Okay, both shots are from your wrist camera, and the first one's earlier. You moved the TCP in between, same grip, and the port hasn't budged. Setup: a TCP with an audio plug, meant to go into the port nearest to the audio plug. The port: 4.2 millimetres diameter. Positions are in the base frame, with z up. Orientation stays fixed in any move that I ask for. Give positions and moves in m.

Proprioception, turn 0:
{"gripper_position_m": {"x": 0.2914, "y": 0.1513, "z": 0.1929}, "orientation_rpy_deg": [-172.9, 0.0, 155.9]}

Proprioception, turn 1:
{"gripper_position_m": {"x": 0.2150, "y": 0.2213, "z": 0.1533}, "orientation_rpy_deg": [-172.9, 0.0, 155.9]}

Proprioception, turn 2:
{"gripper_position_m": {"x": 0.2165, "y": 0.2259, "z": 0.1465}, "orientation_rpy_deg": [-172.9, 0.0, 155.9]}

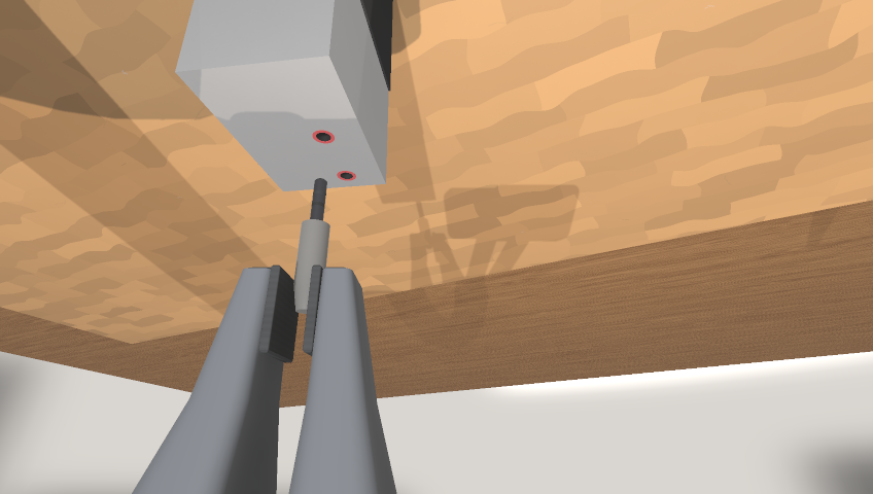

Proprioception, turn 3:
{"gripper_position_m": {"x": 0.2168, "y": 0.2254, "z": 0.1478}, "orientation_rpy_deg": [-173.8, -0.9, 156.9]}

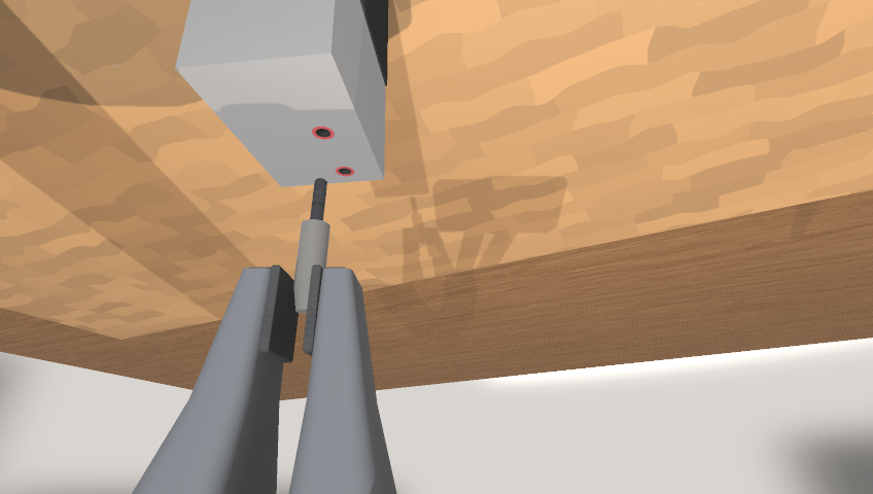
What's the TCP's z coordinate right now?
0.1478 m

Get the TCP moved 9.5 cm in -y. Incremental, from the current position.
{"x": 0.0000, "y": -0.0950, "z": 0.0000}
